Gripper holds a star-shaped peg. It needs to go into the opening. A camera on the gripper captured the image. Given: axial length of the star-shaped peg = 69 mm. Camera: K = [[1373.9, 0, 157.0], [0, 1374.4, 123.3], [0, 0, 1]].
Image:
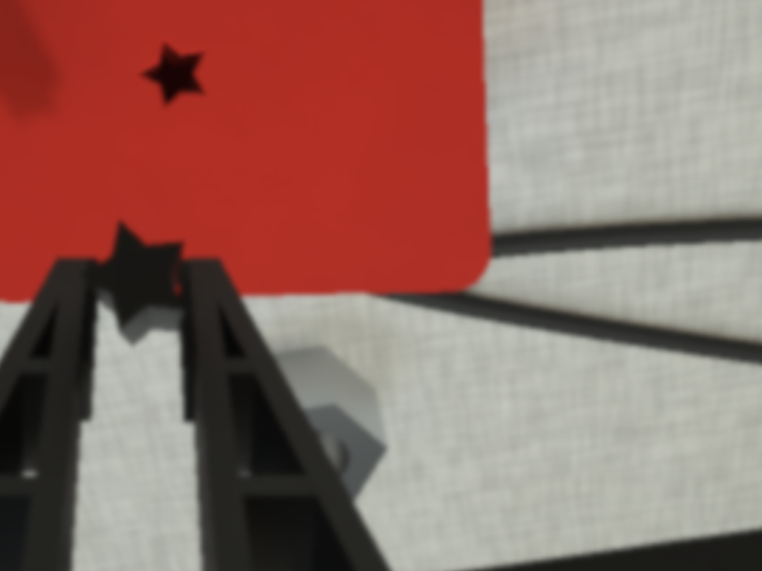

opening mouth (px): (175, 72)
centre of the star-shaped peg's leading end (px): (145, 308)
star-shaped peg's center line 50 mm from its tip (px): (140, 287)
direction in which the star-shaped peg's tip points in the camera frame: [0.00, 0.18, 0.98]
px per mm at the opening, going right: 5.4
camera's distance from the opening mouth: 25.3 cm
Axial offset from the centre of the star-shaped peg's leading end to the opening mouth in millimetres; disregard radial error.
Unclear when looking along the axis: roughly 34 to 60 mm. A side view would settle it.
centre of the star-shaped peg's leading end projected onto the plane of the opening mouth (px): (144, 285)
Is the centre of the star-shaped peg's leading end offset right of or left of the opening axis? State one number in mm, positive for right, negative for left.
-5.7
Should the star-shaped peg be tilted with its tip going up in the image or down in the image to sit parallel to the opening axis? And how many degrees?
up, 9°
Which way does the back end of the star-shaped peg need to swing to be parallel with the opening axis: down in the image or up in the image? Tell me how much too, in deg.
down, 9°
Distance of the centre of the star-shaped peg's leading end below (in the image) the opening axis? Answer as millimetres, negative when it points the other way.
39.1
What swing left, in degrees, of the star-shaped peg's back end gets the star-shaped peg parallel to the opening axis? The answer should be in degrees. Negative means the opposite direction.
-1
